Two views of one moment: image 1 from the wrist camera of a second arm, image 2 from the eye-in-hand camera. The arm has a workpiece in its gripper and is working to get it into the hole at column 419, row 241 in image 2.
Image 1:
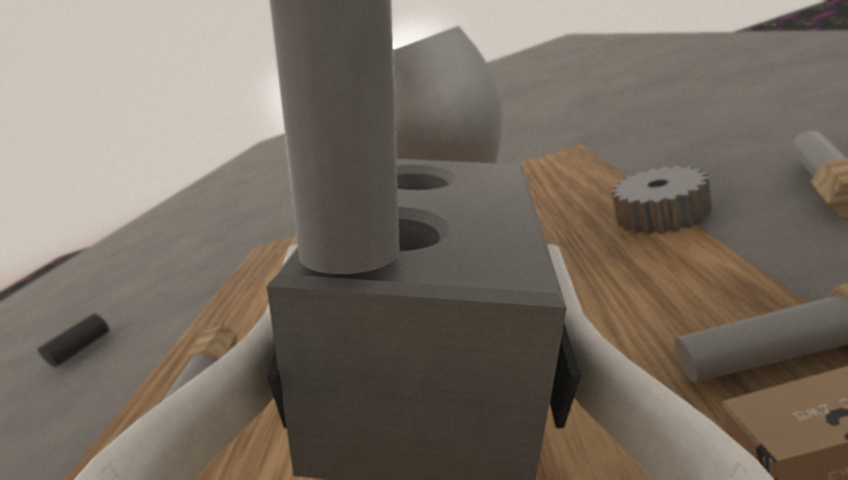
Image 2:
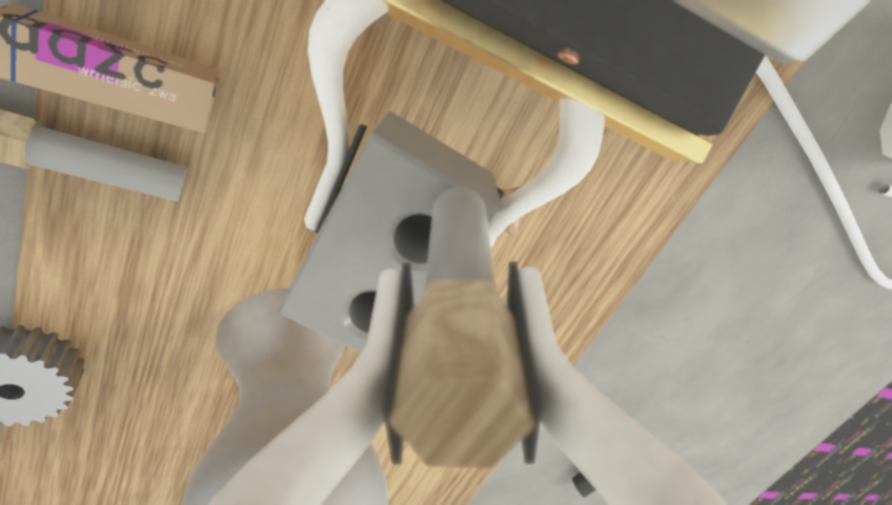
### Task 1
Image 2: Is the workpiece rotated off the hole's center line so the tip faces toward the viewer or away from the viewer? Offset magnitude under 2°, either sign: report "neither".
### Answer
Toward
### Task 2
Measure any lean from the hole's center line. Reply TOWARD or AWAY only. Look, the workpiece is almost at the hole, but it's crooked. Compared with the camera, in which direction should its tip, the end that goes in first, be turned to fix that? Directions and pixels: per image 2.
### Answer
AWAY
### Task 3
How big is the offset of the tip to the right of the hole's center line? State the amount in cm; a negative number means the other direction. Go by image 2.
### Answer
0.88
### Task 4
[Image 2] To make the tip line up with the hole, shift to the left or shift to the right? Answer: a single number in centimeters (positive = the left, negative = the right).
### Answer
0.88
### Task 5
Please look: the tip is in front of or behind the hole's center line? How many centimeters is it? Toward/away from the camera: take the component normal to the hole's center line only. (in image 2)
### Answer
In front, 0.89 cm
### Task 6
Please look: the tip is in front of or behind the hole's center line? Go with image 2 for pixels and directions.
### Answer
In front
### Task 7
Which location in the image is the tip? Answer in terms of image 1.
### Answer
(349, 252)
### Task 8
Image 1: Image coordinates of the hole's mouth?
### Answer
(395, 226)
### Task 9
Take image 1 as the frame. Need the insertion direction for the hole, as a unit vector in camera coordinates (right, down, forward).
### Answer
[-0.02, 0.90, 0.43]
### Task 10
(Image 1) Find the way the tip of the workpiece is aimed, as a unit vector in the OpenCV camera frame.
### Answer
[0.01, 0.93, 0.37]
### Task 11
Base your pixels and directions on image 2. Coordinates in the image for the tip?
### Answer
(459, 212)
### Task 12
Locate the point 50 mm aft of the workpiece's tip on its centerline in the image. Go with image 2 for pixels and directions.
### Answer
(460, 351)
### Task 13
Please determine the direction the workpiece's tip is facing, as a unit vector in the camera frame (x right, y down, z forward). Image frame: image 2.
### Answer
[0.02, -0.48, 0.88]
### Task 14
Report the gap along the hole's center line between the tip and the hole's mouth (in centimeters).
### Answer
0.14 cm
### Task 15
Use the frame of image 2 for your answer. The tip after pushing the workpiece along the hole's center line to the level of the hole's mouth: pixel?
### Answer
(459, 210)
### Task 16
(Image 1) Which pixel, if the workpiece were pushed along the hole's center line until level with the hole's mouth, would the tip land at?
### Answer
(350, 262)
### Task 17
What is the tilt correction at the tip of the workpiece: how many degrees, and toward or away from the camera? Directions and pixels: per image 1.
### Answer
4° away from the camera
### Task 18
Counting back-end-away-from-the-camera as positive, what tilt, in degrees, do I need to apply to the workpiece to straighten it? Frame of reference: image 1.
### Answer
-4 degrees
